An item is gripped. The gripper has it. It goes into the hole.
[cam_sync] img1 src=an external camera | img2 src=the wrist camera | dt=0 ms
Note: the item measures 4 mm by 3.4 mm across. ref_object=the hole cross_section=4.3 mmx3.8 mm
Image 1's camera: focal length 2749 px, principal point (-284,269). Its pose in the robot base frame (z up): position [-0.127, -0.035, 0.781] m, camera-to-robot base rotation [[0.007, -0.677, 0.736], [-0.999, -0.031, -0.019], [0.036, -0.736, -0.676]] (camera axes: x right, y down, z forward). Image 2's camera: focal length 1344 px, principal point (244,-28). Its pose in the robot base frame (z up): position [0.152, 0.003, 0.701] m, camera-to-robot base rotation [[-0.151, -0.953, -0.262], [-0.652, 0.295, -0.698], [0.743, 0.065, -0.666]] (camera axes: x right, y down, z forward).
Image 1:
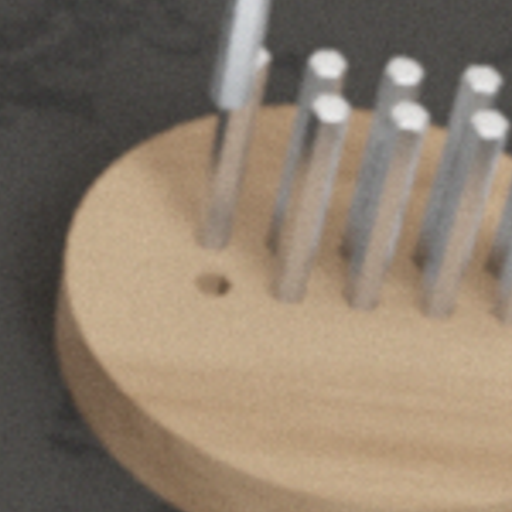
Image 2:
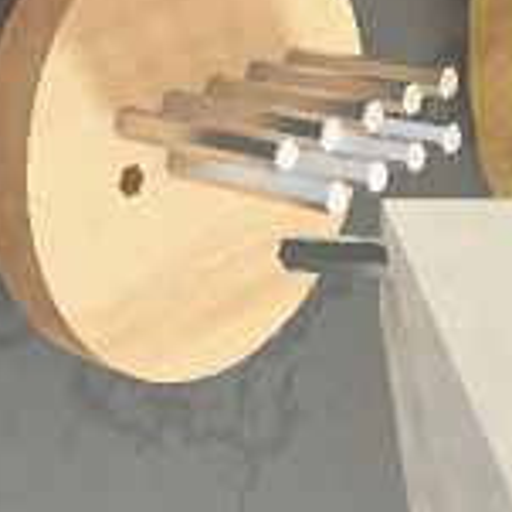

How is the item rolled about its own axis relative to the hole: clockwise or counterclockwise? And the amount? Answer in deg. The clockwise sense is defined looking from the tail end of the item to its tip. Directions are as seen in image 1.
4 deg clockwise
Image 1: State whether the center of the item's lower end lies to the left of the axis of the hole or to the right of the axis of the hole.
Left
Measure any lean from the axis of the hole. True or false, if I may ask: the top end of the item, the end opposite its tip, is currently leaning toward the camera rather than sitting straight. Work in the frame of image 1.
False
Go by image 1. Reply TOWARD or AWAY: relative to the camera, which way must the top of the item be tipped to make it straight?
TOWARD
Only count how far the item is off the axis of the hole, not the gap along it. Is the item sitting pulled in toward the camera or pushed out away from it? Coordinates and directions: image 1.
Pulled in toward the camera, 2.8 mm.
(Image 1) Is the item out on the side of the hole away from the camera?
No
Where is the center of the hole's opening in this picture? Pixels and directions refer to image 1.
(212,283)
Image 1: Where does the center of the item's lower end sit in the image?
(229,101)
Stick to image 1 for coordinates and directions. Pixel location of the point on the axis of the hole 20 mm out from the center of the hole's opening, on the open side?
(243,139)
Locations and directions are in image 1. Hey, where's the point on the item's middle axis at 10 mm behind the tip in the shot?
(246,12)
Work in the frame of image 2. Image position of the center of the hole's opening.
(131,181)
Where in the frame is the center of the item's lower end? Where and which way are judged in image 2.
(288,251)
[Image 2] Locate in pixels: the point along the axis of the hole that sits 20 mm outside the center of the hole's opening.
(256,211)
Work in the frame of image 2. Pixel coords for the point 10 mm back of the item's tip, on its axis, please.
(361,256)
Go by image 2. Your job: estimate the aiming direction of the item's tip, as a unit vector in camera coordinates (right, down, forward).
[-0.72, 0.10, 0.68]
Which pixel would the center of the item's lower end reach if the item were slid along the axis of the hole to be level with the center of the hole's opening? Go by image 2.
(118,206)
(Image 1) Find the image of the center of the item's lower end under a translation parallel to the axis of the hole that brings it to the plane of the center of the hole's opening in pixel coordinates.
(189,296)
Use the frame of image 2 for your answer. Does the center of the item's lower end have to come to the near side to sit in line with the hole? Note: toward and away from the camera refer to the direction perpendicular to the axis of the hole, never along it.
No
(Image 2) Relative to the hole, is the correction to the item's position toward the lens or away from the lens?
Away from the lens
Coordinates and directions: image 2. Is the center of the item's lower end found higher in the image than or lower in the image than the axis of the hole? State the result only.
Lower
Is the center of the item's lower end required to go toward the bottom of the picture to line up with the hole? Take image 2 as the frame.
No
